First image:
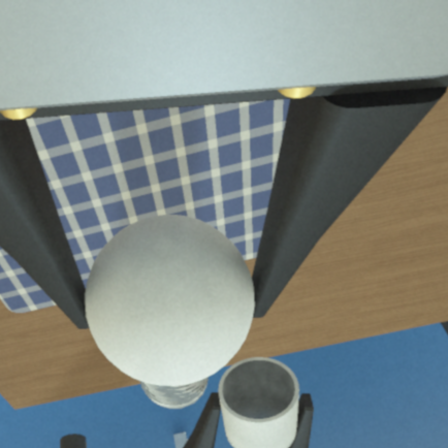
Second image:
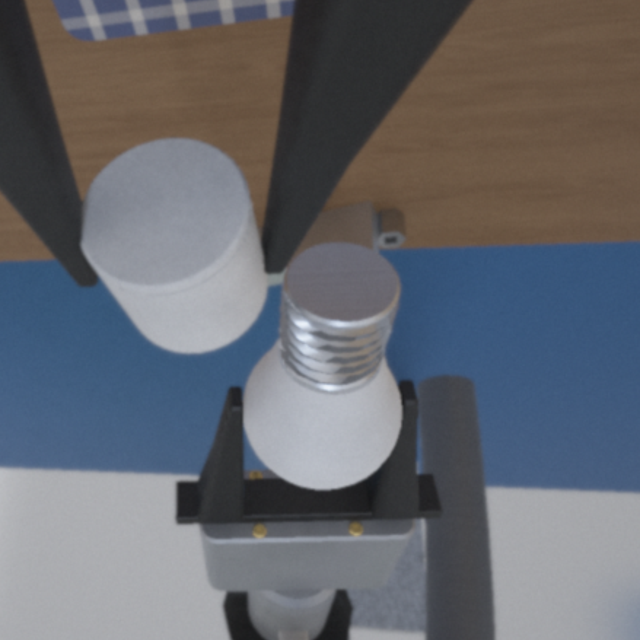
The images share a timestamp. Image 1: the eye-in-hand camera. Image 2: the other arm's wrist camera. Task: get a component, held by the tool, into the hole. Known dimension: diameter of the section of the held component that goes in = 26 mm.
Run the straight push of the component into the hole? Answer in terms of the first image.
Not yet. Swing the component's tail end 7 deg left and 16 deg to the far side, pivoting on its leading end. Shift the component 30.2 mm right and 4.2 mm to the near side. Then guide it straight in.
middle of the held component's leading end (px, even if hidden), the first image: (174, 376)
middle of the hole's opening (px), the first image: (257, 388)
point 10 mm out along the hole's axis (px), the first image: (257, 372)
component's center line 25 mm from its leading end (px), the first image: (172, 348)
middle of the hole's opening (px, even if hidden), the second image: (196, 286)
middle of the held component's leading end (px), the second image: (341, 280)
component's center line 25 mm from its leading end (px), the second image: (330, 348)
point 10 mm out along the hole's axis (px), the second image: (204, 305)
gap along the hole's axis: 10.7 mm
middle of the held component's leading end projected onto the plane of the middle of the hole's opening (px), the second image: (341, 256)
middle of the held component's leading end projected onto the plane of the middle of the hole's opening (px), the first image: (178, 392)
